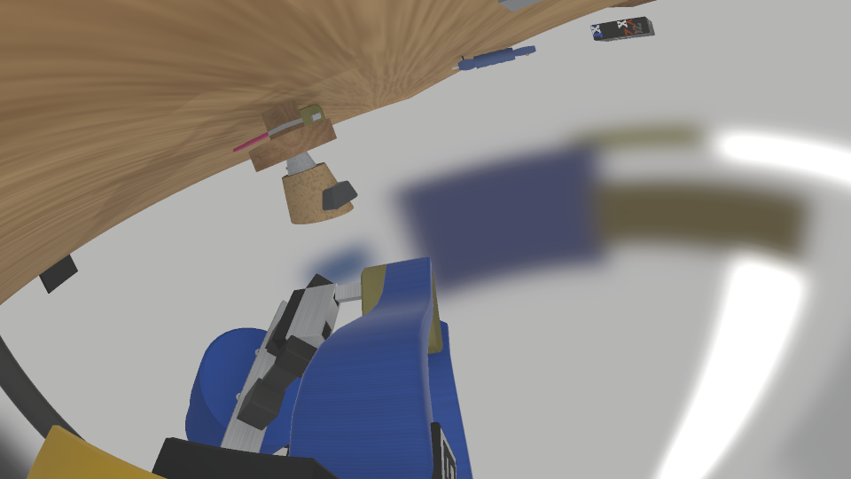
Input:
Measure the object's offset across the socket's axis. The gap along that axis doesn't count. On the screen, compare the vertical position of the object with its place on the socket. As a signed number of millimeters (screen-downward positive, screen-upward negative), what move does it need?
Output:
-2.6 mm

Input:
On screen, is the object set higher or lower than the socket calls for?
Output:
lower

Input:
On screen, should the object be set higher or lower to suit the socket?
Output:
higher

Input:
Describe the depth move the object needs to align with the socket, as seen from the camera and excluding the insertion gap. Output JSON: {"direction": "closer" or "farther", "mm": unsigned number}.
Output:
{"direction": "farther", "mm": 2.4}

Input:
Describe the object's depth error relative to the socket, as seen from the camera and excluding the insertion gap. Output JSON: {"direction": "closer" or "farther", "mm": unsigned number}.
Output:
{"direction": "closer", "mm": 2.4}

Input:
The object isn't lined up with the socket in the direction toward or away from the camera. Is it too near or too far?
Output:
Too near

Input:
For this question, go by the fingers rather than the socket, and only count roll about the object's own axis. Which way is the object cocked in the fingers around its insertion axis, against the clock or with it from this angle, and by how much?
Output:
Against the clock, 29°

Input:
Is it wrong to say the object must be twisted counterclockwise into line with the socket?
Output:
Yes
